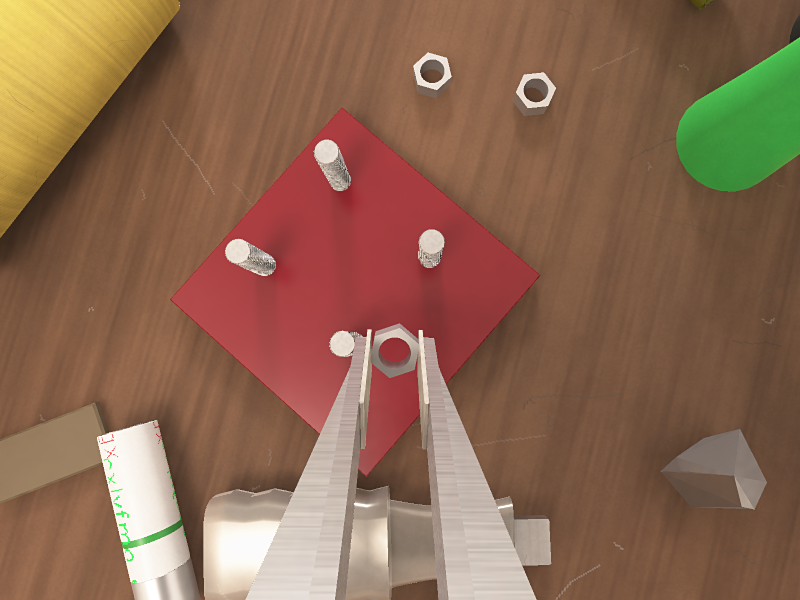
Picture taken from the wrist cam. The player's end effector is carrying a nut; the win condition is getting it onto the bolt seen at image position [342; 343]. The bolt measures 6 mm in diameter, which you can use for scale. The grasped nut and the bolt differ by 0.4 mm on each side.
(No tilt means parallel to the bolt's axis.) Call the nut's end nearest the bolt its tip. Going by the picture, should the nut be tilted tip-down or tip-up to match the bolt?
tip-down

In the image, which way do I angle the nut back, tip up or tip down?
Tip down

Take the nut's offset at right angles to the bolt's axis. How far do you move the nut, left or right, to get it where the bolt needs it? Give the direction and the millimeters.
11.8 mm left

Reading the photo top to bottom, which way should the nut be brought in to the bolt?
Toward the top

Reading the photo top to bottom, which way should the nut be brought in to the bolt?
Toward the top

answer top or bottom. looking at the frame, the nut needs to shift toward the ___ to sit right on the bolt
top
